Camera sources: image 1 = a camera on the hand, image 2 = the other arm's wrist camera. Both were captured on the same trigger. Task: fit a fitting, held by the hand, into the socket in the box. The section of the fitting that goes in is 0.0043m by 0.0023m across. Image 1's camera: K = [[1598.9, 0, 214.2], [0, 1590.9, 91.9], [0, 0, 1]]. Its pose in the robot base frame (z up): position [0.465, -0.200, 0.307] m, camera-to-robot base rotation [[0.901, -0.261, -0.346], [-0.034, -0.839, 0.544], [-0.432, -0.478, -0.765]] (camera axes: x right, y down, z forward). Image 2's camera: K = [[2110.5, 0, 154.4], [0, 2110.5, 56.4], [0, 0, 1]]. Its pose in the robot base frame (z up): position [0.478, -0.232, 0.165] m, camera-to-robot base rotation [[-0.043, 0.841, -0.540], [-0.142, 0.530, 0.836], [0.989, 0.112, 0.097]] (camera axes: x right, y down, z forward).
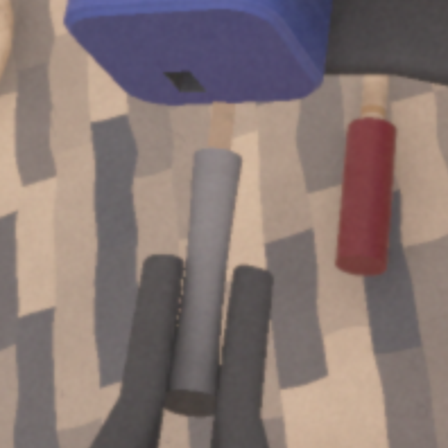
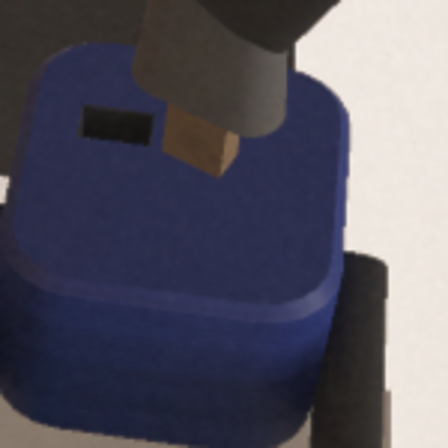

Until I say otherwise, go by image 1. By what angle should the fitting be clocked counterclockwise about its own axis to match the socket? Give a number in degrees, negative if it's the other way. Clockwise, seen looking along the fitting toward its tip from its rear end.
23

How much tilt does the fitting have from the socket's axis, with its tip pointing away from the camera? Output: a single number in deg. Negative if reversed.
1

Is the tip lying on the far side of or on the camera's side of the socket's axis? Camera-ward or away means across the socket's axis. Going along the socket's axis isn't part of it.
Camera's side
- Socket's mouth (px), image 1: (184, 82)
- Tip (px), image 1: (223, 110)
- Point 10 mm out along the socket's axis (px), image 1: (172, 167)
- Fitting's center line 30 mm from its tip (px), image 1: (191, 399)
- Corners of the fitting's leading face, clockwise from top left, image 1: (212, 101), (235, 103), (233, 120), (211, 118)
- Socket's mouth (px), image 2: (116, 124)
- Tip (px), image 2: (199, 154)
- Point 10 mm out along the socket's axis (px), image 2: (126, 23)
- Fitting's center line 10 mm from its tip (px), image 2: (214, 50)
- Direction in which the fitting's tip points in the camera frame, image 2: [-0.08, 0.68, 0.73]
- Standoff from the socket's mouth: 6 mm
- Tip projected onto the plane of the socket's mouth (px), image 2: (189, 217)
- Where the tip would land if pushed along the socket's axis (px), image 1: (231, 54)

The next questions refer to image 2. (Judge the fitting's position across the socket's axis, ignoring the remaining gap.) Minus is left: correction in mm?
-6 mm

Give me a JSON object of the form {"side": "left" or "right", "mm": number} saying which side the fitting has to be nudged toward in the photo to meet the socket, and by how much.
{"side": "left", "mm": 6}
